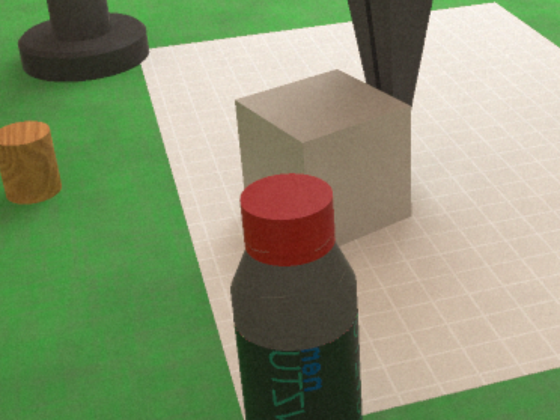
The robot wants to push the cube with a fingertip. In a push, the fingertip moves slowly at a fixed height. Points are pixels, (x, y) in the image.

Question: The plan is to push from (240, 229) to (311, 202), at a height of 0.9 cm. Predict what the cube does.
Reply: It slides along with almost no turn.

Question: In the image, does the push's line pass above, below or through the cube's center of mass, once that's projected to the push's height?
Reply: Through it

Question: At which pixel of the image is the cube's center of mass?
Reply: (324, 159)
